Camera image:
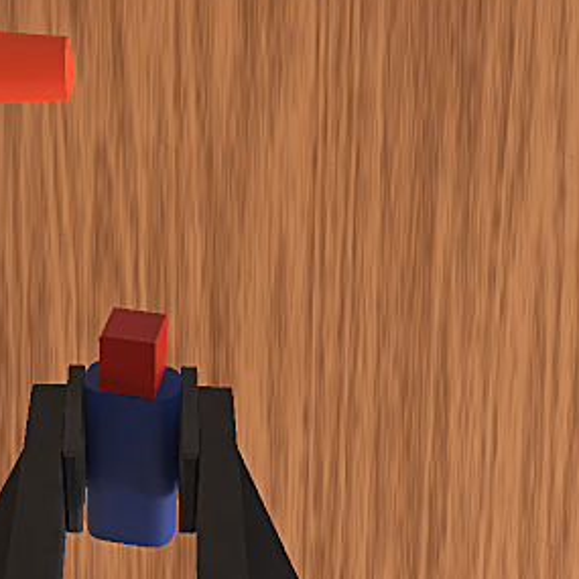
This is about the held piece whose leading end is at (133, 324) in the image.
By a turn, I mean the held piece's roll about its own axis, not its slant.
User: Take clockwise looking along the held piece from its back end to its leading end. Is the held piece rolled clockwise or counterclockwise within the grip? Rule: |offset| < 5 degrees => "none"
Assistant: counterclockwise
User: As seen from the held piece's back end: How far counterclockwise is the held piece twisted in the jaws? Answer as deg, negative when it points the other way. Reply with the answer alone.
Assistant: 12
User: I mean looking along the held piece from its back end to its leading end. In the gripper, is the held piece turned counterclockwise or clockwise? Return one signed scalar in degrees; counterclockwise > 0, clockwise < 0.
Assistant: 12
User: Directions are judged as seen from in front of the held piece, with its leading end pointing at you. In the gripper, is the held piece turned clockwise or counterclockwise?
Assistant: clockwise
